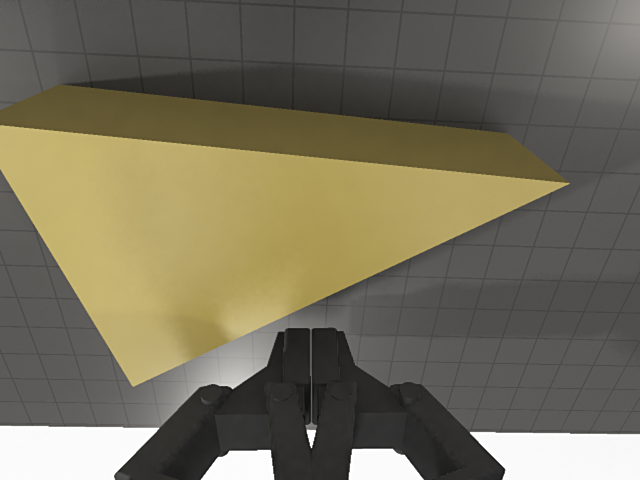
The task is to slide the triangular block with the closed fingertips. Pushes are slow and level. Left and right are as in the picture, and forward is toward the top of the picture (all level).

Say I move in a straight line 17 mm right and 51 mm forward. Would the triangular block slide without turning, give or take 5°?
No

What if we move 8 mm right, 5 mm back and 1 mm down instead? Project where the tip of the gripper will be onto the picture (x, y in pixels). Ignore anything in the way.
[339, 359]

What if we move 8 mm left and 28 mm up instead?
[273, 440]
